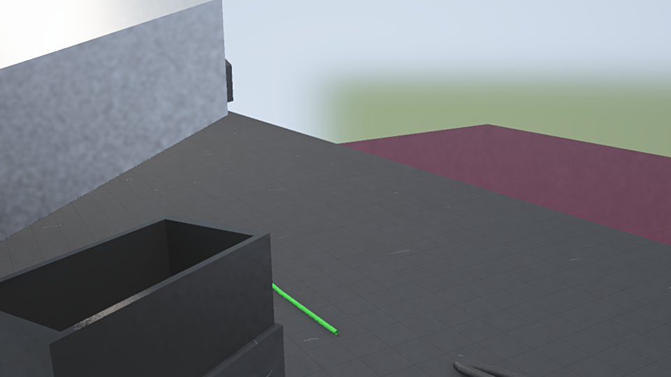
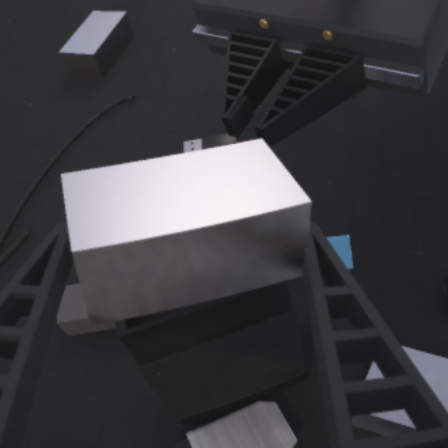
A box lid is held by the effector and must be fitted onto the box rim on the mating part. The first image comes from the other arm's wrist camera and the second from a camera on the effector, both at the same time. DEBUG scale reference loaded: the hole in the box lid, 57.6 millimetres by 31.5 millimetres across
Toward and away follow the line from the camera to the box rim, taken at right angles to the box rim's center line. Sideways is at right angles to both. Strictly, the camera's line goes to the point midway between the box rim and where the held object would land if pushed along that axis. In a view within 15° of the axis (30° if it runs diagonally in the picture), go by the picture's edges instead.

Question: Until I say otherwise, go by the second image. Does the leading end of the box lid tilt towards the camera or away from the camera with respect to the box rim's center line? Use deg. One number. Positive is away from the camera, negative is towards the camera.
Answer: -10.8

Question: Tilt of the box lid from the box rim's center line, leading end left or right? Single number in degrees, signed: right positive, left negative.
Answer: -12.6

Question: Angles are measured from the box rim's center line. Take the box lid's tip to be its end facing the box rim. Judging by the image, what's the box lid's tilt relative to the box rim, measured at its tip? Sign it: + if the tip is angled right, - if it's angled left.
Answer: -12.6°

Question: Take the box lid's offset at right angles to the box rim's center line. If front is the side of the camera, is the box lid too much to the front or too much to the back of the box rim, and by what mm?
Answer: Too much to the front, 12.1 mm.

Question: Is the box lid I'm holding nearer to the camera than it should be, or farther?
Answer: It's nearer than it should be.

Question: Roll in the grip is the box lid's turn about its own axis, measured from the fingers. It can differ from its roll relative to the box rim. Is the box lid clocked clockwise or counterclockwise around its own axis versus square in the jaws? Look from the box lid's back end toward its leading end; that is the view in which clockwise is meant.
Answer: counterclockwise

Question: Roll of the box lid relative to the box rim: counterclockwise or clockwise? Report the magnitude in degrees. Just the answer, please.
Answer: counterclockwise, 0.8°

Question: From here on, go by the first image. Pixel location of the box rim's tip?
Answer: (124, 262)

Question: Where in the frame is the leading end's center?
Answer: (68, 147)

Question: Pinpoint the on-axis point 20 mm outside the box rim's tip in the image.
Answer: (113, 166)

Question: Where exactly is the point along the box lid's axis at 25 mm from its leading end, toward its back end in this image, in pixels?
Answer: (43, 23)

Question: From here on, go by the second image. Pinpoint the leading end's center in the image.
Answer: (185, 262)

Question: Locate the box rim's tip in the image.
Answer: (188, 271)

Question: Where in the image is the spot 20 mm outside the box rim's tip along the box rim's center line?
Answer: (175, 237)

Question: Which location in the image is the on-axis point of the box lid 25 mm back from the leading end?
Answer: (179, 193)

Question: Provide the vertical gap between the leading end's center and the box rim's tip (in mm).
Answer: 22.8 mm

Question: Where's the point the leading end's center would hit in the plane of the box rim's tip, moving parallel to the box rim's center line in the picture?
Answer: (200, 299)

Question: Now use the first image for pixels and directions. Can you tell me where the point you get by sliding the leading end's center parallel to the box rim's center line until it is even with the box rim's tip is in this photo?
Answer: (82, 253)

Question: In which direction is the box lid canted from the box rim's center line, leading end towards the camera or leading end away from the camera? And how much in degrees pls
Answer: away, 16.3°

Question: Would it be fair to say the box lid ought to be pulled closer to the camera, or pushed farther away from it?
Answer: pulled
